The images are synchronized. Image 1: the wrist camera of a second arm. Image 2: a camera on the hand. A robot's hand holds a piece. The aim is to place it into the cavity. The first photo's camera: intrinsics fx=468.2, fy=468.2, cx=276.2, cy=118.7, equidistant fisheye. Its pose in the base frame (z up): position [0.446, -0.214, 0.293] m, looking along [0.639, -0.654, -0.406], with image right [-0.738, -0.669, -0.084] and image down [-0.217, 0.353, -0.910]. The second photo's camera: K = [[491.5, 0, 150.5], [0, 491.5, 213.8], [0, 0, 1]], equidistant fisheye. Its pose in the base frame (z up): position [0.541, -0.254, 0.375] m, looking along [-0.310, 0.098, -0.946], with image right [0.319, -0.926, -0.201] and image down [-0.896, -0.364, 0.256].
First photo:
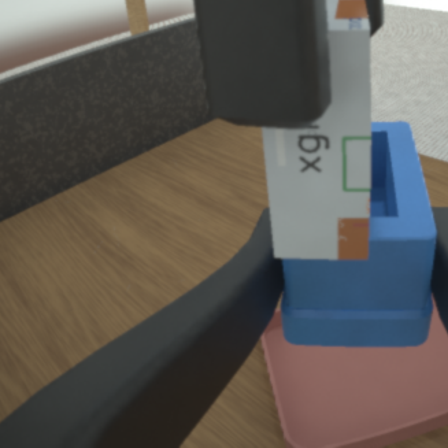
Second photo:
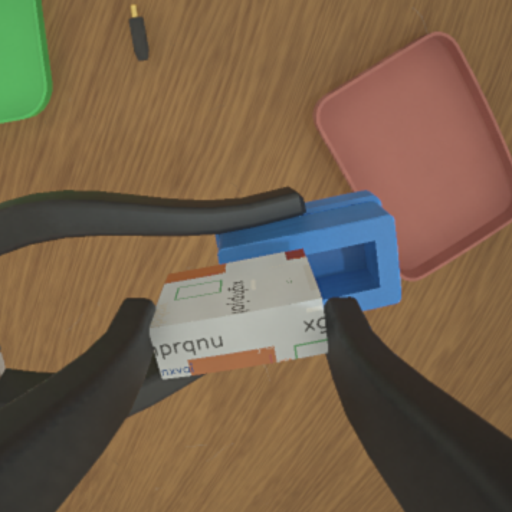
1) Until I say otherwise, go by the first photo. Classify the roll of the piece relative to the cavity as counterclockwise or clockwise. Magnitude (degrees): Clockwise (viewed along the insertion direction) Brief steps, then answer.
Across its leading end, its midline runs from (291, 190) to (366, 191)
Matched to the cavity, that would run from (291, 190) to (366, 191)
So it's rolled about 0°
Answer: 0°
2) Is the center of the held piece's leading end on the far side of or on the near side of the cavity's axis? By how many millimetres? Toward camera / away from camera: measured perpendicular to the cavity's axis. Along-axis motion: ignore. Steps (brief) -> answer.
The first photo: leading end at (328, 191), cavity at (358, 167)
The second photo: leading end at (239, 284), cavity at (313, 278)
Let g be the gap along the axis, d the offset away from the first photo's camera, and s the offset to the right in the first photo
s ≈ -6.1 mm
In the first photo it looks -4.3 mm out along the axis: 0.88 g + 0.48 d + 0.02 s = -4.3
In the second photo it looks -20.1 mm across the axis (right is positive): 0.99 d - 0.16 s = -20.1
Solving: g = 6.9 mm, d = -21.3 mm
Answer: 21.3 mm to the near side
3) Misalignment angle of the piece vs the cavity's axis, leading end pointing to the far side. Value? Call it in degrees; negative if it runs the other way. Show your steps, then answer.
Leading end at (328, 191)
10 mm back along its center line: (327, 141)
If it were straight, that would be at (327, 141)
The difference has a component of 0.0 px to the near side
At about 2.48 px/mm, that's 0.0 / 2.48 = 0.0 mm
Its rear end leans asin(0.0 / 10) = 0° that way
Answer: 0
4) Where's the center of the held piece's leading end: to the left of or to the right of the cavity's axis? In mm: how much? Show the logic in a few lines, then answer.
Leading end at (328, 191), cavity at (358, 167)
Gap along the axis ≈ 6.8 mm
Pushed straight in, it lands at (329, 221)
Its miss has a component of 29.4 px left
Scale that way ≈ 4.8 px/mm
Offset = 29.4 / 4.8 = 6.1 mm
Answer: 6.1 mm left
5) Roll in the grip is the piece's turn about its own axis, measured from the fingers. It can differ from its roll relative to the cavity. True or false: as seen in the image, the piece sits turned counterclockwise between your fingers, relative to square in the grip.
True
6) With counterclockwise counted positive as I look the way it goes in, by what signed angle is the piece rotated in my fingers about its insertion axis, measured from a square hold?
11°
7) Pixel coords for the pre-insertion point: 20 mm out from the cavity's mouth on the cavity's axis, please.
(357, 83)
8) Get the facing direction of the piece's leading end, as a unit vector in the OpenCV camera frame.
[0.08, 0.92, 0.38]
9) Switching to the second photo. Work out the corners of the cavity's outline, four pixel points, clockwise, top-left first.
(243, 267), (375, 240), (380, 287), (252, 313)
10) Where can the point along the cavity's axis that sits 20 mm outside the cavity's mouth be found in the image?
(324, 306)
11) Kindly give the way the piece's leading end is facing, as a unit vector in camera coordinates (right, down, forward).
[0.17, -0.25, 0.95]
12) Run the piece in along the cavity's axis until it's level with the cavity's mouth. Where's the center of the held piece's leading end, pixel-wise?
(239, 275)
